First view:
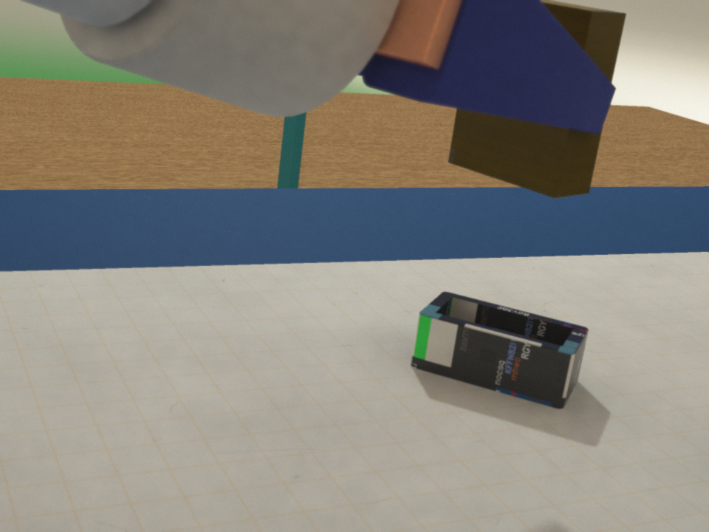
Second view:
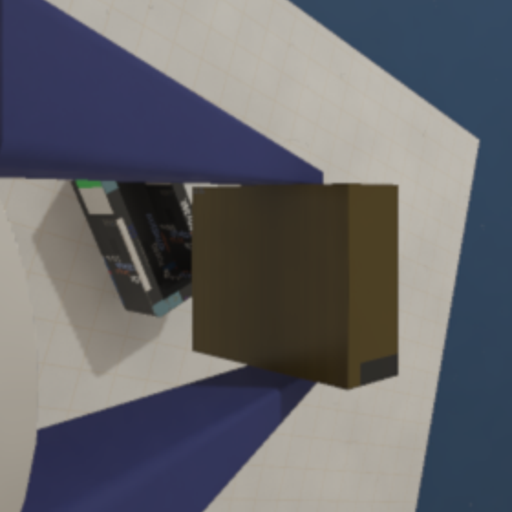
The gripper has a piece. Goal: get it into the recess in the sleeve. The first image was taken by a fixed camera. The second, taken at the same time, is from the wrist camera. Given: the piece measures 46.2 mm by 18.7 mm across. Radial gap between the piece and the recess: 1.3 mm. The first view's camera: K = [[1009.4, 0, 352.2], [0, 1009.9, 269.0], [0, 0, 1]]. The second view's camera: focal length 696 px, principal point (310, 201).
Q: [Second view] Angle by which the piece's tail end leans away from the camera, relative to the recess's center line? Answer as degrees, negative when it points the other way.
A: 0

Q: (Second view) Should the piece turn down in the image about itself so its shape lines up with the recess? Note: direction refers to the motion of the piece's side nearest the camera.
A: Yes

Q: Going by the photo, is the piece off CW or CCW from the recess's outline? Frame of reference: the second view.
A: It's off 25° CW.

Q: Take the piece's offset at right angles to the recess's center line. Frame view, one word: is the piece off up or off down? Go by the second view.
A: down

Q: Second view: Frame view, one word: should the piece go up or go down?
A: up

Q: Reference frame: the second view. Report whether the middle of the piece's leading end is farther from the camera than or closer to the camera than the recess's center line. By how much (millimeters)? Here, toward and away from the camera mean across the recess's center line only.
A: Closer, 20 mm

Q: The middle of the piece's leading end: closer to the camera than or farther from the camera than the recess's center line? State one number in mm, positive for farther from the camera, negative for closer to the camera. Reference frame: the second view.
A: -20
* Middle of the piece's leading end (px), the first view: (516, 178)
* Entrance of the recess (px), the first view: (504, 320)
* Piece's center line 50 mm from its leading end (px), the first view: (543, 28)
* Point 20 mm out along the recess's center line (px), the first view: (514, 270)
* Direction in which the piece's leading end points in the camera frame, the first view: [-0.13, 0.94, 0.32]
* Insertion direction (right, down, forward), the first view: [-0.13, 0.94, 0.32]
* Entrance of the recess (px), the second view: (162, 229)
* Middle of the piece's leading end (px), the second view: (218, 266)
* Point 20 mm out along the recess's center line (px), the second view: (195, 230)
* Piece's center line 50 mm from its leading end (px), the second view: (347, 280)
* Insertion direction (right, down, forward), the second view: [-0.72, 0.00, 0.70]
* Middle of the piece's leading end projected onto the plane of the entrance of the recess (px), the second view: (112, 255)
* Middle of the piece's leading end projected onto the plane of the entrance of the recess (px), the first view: (487, 338)
